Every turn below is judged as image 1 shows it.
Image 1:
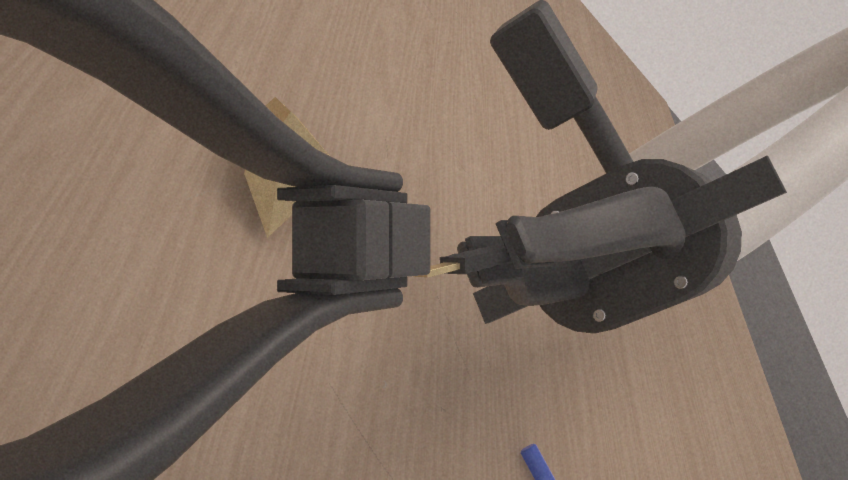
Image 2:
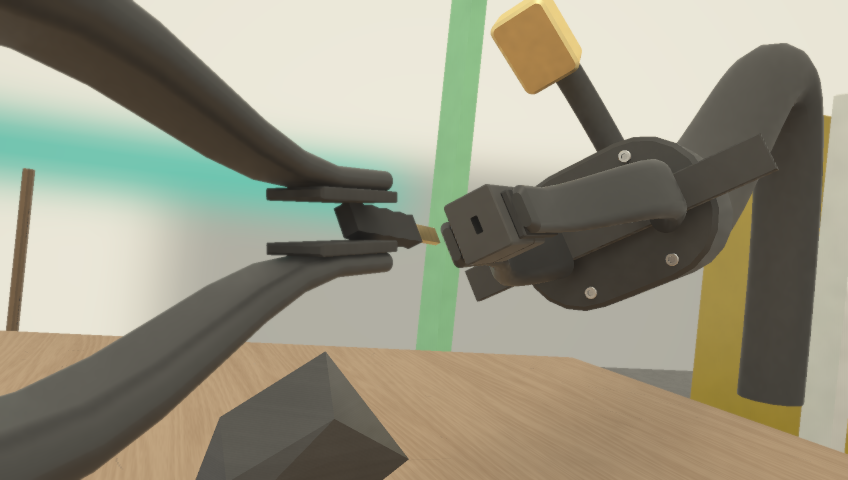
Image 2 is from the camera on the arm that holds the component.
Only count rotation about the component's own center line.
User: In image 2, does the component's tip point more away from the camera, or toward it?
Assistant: Away
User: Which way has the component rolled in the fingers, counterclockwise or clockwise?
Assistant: Clockwise
